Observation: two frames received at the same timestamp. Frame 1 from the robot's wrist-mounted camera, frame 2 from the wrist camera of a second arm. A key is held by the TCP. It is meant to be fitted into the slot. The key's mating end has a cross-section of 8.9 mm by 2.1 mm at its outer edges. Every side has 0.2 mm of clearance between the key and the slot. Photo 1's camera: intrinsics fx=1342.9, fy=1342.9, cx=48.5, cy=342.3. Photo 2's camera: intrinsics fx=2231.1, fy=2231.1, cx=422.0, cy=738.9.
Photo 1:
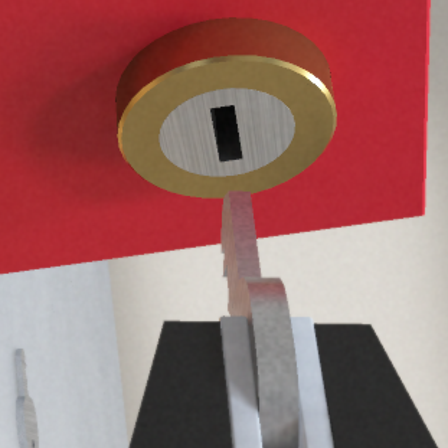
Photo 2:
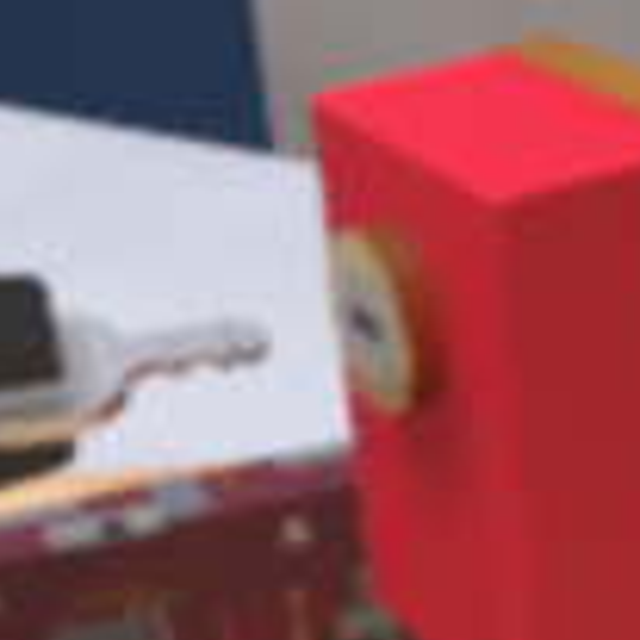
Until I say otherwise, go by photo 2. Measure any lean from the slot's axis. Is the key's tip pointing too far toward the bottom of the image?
Yes
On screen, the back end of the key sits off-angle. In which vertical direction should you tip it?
Down
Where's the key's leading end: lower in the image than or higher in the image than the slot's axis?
Higher
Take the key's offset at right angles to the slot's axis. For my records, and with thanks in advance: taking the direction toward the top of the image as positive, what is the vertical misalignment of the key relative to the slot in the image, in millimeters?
+1 mm
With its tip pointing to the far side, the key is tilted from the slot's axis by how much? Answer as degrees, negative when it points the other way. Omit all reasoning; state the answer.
-13
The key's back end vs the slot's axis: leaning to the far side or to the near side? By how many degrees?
Far side, 13°
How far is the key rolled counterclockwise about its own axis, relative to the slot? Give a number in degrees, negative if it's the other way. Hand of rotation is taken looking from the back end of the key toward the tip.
-13
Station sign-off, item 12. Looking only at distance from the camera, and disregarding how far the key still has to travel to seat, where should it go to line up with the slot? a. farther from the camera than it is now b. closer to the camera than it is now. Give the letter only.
b
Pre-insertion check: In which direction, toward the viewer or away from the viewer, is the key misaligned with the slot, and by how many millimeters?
Away from the viewer, 3 mm
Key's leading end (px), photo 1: (233, 207)
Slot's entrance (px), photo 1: (226, 134)
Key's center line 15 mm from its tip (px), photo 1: (244, 305)
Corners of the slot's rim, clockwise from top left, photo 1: (209, 108), (234, 104), (242, 158), (219, 162)
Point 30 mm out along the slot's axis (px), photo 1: (251, 369)
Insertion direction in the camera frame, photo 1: [-0.01, -0.86, 0.52]
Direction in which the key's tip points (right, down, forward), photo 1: [0.02, -0.70, 0.71]
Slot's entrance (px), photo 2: (365, 324)
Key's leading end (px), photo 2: (268, 341)
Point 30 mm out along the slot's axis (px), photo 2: (146, 385)
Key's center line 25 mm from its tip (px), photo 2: (72, 371)
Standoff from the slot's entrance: 12 mm
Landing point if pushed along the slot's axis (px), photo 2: (355, 317)
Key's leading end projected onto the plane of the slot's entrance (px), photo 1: (223, 116)
